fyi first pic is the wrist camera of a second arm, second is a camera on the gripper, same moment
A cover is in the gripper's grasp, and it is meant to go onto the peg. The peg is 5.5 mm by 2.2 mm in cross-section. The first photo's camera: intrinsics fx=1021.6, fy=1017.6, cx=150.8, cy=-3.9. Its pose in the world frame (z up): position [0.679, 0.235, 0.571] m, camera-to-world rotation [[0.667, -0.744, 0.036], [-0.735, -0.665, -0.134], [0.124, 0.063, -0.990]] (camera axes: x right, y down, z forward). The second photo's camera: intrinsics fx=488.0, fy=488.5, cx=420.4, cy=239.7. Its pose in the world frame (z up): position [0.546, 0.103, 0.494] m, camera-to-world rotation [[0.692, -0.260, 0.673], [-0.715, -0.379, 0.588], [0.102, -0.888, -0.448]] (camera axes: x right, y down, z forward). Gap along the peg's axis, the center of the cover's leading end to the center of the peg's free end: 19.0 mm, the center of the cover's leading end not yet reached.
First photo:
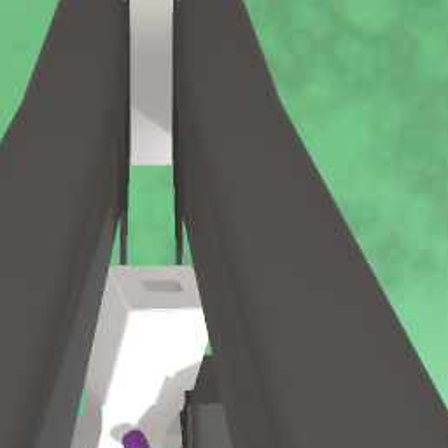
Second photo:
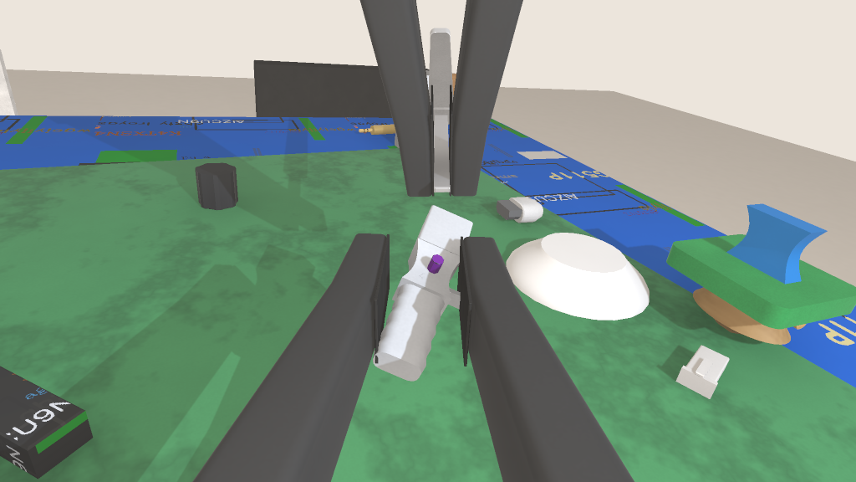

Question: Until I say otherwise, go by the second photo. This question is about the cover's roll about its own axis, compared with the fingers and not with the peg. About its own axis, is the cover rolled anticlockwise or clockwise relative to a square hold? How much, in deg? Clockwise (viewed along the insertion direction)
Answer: clockwise, 18 degrees
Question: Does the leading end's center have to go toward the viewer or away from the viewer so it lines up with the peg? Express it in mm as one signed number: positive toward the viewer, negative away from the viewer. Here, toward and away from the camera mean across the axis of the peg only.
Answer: -0.6
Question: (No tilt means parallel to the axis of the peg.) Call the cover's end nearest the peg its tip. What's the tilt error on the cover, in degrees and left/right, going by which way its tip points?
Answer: 13° right
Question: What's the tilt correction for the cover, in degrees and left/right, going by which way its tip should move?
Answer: 13° left
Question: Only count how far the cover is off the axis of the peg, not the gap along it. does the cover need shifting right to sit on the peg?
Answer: no
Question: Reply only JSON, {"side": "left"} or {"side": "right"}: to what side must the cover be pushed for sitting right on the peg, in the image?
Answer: {"side": "left"}
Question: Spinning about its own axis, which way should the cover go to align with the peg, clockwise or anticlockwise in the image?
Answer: It should go anticlockwise.
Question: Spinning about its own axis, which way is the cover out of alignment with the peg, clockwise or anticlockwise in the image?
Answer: It's out clockwise.
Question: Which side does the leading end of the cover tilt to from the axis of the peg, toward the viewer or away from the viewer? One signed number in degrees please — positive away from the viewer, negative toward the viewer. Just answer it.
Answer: 1
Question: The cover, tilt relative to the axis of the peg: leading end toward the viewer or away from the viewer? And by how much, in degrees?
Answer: away, 1 degree
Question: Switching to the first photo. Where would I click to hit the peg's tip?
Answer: (151, 163)
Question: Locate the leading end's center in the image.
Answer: (162, 286)
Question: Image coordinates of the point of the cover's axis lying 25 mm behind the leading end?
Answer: (122, 427)
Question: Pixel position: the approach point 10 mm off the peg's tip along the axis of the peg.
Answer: (151, 228)
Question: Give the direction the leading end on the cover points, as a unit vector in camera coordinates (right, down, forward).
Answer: [0.23, -0.93, -0.30]
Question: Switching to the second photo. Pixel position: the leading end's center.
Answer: (447, 224)
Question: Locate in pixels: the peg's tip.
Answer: (441, 190)
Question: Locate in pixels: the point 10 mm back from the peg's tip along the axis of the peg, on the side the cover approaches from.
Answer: (442, 208)
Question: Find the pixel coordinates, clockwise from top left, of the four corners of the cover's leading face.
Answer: (432, 203), (473, 222), (461, 244), (421, 227)
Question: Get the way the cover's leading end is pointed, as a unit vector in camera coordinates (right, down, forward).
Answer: [0.26, -0.64, 0.73]
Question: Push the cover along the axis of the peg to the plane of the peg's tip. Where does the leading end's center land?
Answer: (446, 189)
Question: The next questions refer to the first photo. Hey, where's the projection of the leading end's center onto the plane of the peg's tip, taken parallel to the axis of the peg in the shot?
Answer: (162, 166)
